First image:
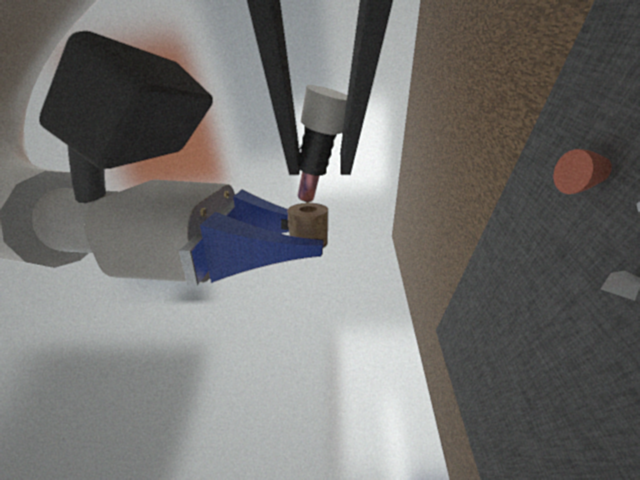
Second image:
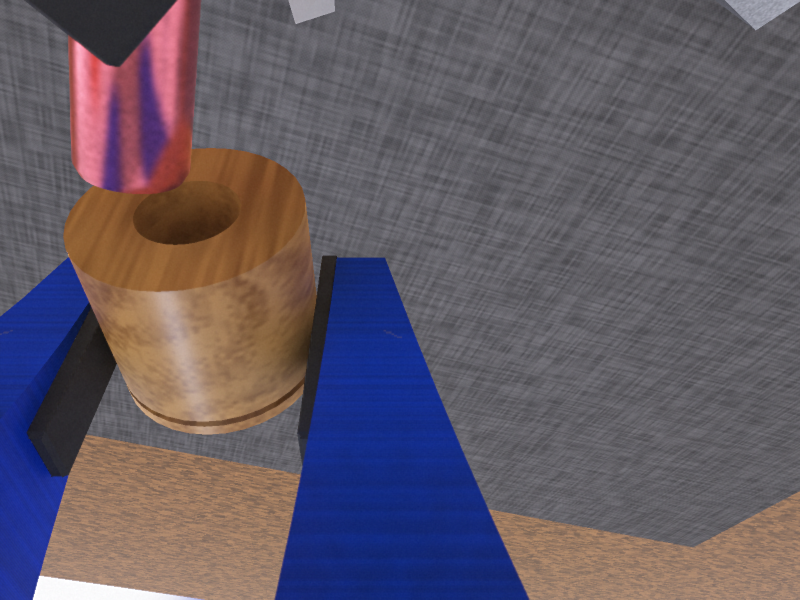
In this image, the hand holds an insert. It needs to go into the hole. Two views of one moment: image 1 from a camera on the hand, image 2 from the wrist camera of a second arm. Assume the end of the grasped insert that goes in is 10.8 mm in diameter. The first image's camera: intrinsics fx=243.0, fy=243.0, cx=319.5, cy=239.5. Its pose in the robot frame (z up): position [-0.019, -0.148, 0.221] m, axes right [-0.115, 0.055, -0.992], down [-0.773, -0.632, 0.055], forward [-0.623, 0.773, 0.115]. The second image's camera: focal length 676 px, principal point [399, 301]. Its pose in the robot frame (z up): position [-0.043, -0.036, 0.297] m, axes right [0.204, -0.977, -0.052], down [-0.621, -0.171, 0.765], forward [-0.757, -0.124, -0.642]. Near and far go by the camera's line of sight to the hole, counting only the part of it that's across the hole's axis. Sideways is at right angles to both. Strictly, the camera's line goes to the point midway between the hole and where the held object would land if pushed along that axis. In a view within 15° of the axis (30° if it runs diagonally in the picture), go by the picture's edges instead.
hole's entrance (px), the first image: [308, 209]
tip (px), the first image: [305, 197]
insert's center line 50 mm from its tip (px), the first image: [325, 110]
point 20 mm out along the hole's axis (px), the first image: [307, 176]
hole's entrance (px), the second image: [187, 211]
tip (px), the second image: [132, 173]
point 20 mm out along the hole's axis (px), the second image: [136, 22]
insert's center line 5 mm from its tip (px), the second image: [133, 124]
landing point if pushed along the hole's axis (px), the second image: [147, 220]
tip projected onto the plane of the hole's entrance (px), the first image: [305, 206]
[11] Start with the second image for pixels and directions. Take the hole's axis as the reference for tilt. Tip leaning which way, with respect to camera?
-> Toward the camera.
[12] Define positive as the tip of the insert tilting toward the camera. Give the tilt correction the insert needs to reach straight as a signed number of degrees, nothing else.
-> -8
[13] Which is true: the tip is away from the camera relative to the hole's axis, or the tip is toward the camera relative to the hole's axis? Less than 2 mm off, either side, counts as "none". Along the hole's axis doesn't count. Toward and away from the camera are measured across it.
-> none
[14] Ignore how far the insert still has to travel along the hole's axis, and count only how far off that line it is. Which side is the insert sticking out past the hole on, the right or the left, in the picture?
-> left
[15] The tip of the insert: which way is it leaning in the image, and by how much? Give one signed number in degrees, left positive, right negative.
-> 17°
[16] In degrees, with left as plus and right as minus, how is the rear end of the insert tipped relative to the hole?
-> -17°
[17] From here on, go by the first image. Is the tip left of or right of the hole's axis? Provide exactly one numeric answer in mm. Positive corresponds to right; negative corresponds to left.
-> -1.4
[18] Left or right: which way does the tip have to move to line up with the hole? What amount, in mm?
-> right, 1.4 mm
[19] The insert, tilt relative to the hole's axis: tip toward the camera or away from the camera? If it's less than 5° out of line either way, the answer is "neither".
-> away
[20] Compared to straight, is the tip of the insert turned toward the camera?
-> No
